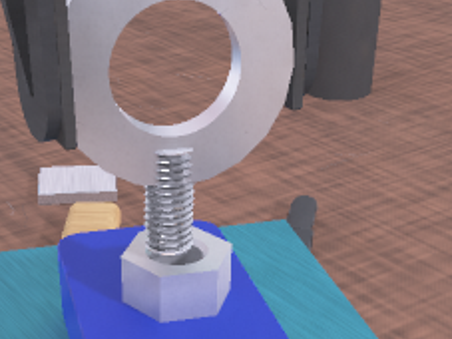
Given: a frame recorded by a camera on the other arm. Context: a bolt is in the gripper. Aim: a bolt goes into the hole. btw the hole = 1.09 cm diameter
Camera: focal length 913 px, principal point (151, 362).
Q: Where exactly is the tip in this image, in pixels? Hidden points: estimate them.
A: (168, 245)
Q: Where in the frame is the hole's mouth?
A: (176, 250)
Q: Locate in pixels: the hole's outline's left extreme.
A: (150, 250)
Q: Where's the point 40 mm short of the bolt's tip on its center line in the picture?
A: (172, 46)
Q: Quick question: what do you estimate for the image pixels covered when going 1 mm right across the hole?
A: 4.8
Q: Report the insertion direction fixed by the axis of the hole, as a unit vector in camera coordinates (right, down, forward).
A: [0.02, 0.83, 0.56]
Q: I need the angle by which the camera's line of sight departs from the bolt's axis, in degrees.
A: 64 deg
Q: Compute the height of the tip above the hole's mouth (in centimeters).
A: 0.2 cm
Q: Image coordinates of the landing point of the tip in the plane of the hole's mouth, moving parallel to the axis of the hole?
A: (168, 253)
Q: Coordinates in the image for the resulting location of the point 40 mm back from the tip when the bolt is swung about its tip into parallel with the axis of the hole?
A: (166, 46)
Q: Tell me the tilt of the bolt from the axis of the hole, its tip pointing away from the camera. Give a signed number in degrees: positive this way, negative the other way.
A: -1
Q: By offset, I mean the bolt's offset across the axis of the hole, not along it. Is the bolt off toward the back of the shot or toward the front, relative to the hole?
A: Toward the front
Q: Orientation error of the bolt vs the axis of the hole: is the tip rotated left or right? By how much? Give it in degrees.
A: left, 2 deg
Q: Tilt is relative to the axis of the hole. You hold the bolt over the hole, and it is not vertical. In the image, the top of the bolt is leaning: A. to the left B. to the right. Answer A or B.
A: B
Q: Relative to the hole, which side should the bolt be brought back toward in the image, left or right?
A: Right
